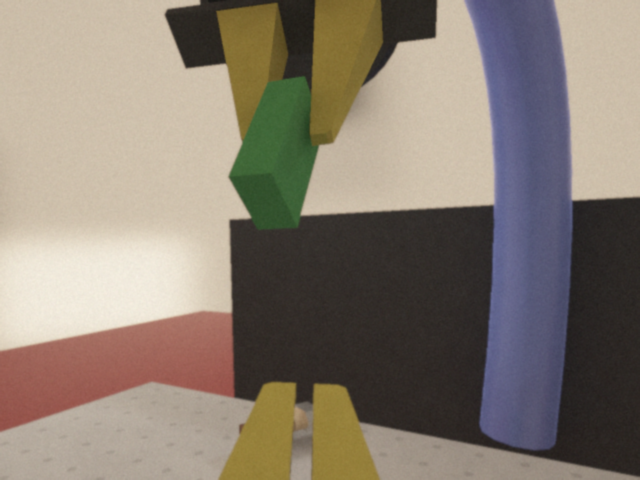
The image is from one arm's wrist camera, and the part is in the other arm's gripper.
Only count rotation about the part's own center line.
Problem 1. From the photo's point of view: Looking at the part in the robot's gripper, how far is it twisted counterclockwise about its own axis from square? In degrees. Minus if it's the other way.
+7
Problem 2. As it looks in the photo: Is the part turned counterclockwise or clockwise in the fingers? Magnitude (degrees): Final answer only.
counterclockwise, 7°
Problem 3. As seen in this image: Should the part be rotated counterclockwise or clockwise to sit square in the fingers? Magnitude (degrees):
clockwise, 7°
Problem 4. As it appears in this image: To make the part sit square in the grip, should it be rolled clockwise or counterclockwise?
clockwise
